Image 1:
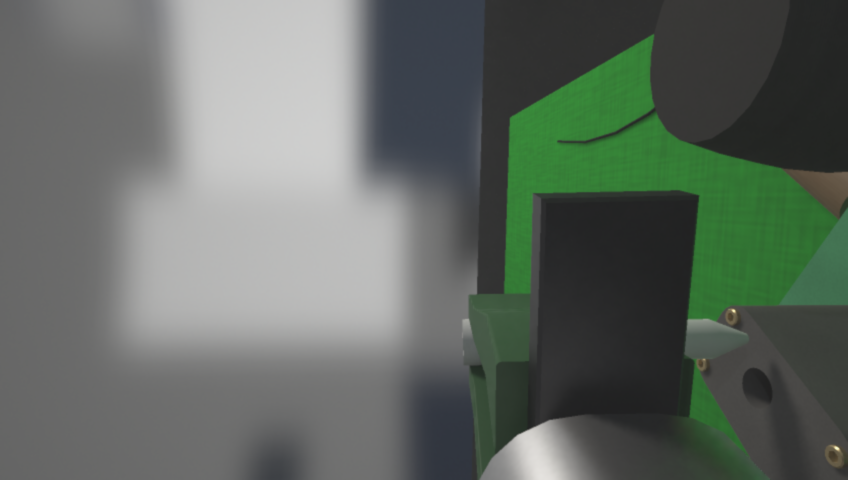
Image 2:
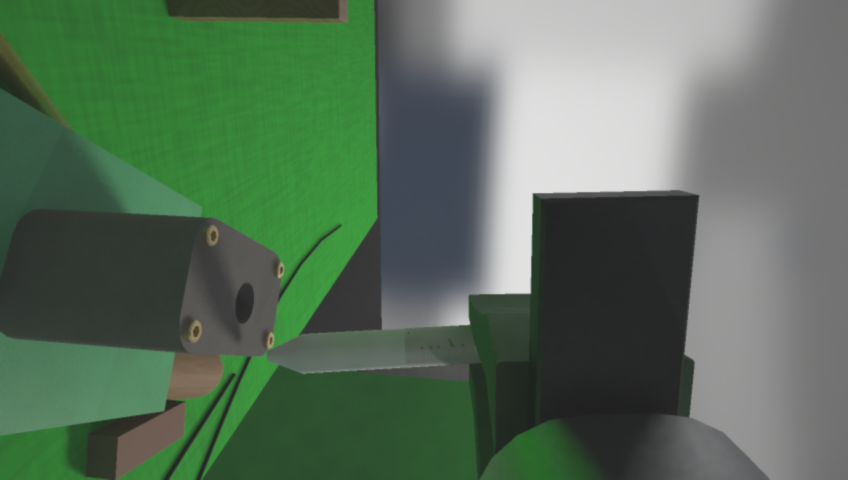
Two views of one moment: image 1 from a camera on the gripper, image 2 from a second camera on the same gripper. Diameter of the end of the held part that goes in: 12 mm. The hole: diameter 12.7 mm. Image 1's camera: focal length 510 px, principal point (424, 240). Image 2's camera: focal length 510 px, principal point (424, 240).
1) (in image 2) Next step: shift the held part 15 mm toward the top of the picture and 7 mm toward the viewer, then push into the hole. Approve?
Not yet. Swing the held part's tail end 8° toward the bottom of the picture and 7° toward the viewer, pivoting on its tip. Then make that move, and guide it straight in.
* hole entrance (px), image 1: (756, 388)
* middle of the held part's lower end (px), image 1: (746, 338)
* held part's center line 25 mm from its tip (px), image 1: (662, 339)
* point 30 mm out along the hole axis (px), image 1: (667, 390)
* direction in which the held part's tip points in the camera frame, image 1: [1.00, -0.03, -0.07]
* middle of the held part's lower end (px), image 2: (267, 355)
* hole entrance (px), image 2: (245, 302)
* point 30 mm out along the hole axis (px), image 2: (340, 309)
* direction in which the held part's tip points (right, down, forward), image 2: [-1.00, 0.05, -0.04]
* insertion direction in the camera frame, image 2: [-0.99, -0.06, 0.10]
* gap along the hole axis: 7 mm
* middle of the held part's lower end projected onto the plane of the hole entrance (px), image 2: (247, 353)
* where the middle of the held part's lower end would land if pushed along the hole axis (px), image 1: (765, 338)
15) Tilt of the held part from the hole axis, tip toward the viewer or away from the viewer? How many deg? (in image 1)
10° toward
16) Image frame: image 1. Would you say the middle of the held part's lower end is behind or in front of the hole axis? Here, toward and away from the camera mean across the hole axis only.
in front
